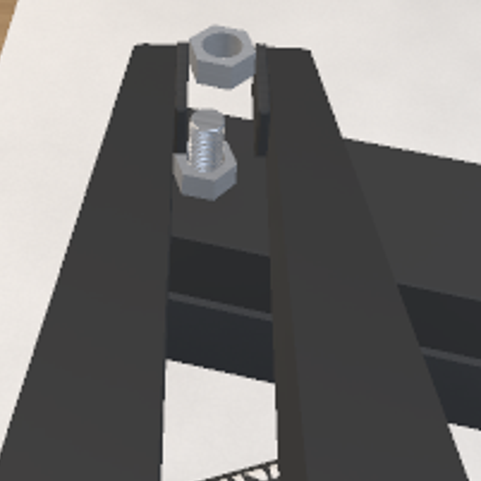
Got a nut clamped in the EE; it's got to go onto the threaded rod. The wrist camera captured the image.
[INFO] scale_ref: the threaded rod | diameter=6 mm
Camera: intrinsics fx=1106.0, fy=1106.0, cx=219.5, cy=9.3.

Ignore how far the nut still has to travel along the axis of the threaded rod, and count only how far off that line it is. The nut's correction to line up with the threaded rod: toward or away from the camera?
Toward
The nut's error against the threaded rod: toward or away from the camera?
Away
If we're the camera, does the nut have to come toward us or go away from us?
toward us
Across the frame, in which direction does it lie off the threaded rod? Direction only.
right
